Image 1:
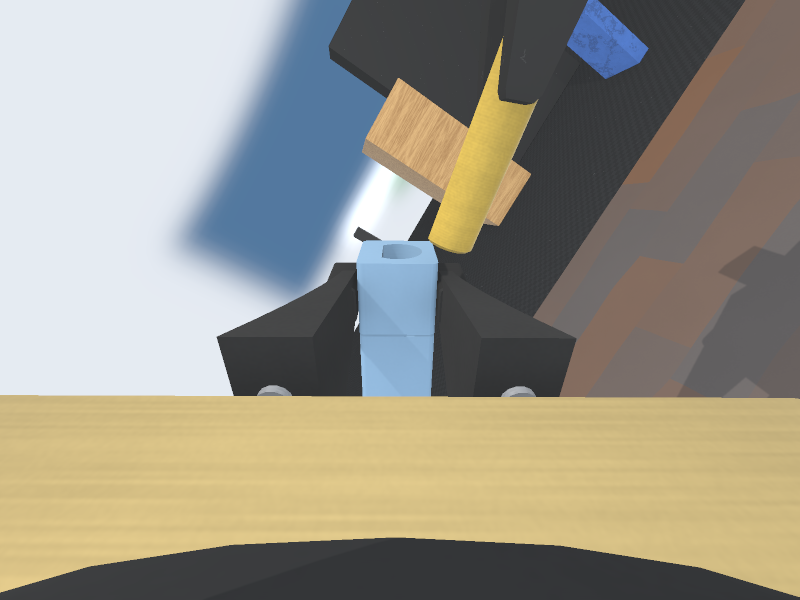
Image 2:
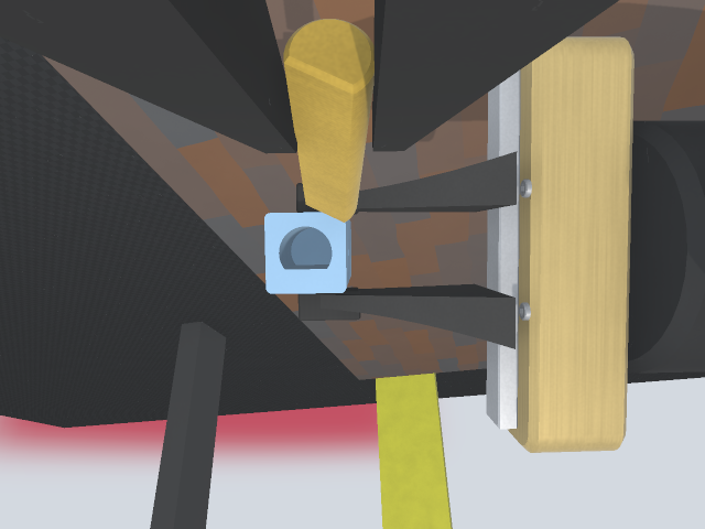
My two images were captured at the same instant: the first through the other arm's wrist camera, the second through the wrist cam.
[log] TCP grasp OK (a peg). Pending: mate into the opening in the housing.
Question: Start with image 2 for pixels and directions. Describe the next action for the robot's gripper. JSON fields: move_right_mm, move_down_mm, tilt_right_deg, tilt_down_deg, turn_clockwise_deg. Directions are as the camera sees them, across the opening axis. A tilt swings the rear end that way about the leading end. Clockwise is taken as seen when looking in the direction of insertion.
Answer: {"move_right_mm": -7.6, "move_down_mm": 13.5, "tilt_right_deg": -4, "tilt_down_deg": 17, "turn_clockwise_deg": -27}
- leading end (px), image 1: [446, 243]
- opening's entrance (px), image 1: [397, 251]
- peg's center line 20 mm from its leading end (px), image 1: [476, 169]
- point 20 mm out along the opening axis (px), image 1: [397, 180]
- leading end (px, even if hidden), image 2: [331, 202]
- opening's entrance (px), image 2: [305, 253]
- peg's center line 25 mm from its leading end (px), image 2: [331, 158]
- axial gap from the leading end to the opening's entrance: 0.0047 m
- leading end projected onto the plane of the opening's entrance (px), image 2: [332, 203]
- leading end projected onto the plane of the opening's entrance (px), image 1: [445, 259]
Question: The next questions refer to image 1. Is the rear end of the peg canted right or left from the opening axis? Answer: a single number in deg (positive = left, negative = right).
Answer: -17
